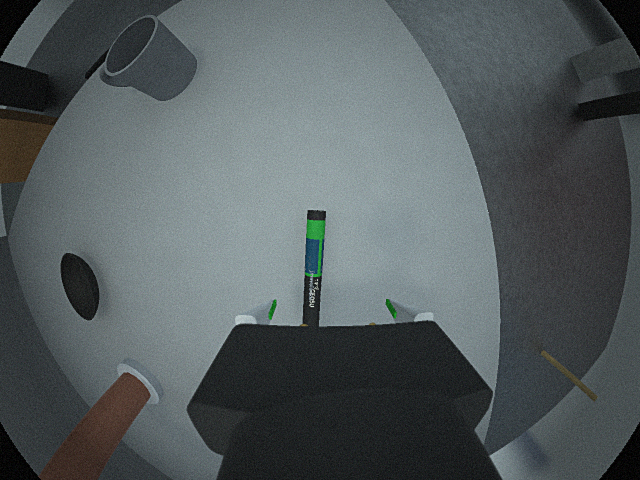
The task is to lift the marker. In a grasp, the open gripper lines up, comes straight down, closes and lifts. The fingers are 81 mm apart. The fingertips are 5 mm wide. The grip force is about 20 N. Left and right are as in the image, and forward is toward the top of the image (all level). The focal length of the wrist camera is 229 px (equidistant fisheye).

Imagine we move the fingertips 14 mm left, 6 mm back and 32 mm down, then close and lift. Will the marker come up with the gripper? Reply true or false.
false

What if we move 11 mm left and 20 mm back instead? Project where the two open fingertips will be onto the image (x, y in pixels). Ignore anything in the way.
(264, 324) and (368, 325)

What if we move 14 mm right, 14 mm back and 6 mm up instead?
(295, 323) and (402, 320)

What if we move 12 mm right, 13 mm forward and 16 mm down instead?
(293, 278) and (395, 277)

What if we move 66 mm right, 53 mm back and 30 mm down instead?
(355, 336) and (431, 329)

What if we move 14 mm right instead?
(295, 302) and (402, 300)

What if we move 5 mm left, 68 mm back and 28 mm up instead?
(273, 391) and (377, 390)

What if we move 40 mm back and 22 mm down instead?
(284, 330) and (374, 329)
